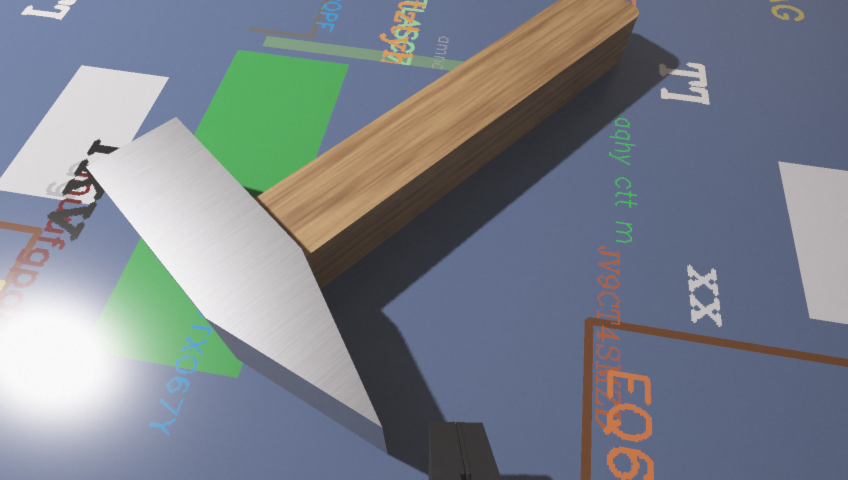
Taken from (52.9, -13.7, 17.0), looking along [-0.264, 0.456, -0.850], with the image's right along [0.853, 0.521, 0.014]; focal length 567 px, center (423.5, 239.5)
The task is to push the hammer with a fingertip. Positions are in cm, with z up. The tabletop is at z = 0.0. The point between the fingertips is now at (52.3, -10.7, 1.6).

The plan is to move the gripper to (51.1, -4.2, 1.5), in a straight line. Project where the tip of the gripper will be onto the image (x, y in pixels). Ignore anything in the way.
(526, 255)

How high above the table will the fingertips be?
1.5 cm

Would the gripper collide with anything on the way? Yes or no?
No
